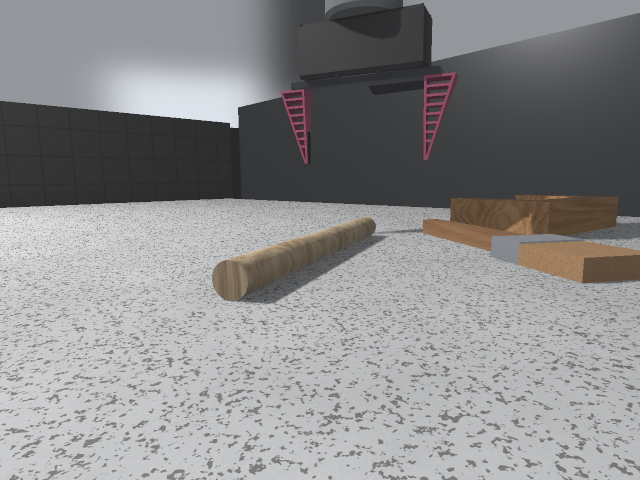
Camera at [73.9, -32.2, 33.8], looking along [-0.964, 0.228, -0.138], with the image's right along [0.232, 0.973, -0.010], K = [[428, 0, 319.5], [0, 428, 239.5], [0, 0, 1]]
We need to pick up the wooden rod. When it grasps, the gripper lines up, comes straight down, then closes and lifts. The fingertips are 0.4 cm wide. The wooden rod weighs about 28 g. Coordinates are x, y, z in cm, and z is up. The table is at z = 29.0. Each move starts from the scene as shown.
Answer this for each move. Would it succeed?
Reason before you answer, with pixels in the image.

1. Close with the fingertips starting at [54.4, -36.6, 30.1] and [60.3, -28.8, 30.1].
Open fingertips: [117, 269] and [325, 291]
Their height above the table: 1.1 cm
Way in: clear.
Between the pads: nothing. They close 0.8 cm to the side of it.
Answer: No

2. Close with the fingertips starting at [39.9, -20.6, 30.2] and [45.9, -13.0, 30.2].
Open fingertips: [361, 223] and [484, 227]
Their height above the table: 1.2 cm
Way in: a finger hits the wooden rod at [361, 217].
Answer: No

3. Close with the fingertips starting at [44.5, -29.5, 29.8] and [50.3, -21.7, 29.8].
Open fingertips: [260, 240] and [400, 247]
Their height above the table: 0.8 cm
Way in: clear.
The fingers overlap it by 0.9 cm from their tips.
Width at the pads: 1.6 cm
Once gripped, the pads press on it head-on.
Weight: about 28 g
Center of mass: [322, 243], 0.6 cm horizontally from the middle of where it's gripped
The pads can hold that.
Answer: Yes

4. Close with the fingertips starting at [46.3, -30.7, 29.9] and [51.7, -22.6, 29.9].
Open fingertips: [244, 243] and [395, 250]
Their height above the table: 0.9 cm
Way in: clear.
The fingers overlap it by 0.8 cm from their tips.
Width at the pads: 1.6 cm
Once gripped, the pads press on it about 5° from head-on.
Weight: about 28 g
Center of mass: [322, 243], 1.3 cm horizontally from the middle of where it's gripped
The pads can hold that.
Answer: Yes

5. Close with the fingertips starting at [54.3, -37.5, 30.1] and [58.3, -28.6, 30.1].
Open fingertips: [94, 270] and [318, 278]
Their height above the table: 1.1 cm
Way in: clear.
The fingers overlap it by 0.5 cm from their tips.
They only catch its edge, so the first finger pushes it aside.
Answer: No

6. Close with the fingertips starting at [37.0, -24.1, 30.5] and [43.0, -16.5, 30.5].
Open fingertips: [313, 218] and [423, 222]
Their height above the table: 1.5 cm
Way in: clear.
The fingers overlap it by 0.2 cm from their tips.
They meet a corner or a slope.
That's too steep for friction to hold.
Answer: No
